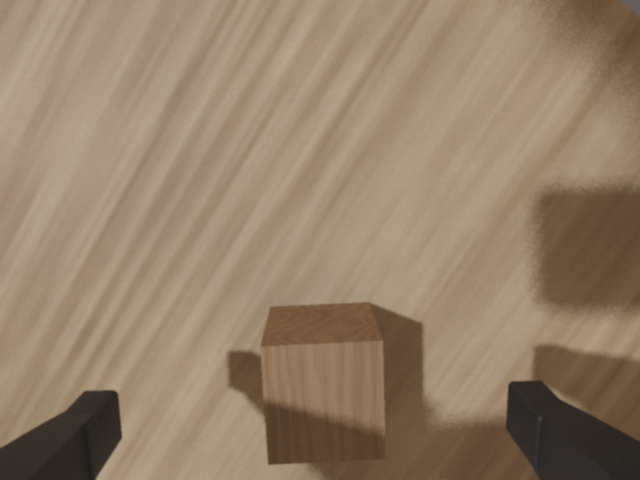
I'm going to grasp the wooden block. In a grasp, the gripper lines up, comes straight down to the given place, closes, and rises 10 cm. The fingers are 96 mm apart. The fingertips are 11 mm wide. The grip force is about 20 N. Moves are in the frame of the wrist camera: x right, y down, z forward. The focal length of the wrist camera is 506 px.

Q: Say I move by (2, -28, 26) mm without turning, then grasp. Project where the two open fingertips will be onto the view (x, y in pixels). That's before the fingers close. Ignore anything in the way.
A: (161, 290) and (480, 283)

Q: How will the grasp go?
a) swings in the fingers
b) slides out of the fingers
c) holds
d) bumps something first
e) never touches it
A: e
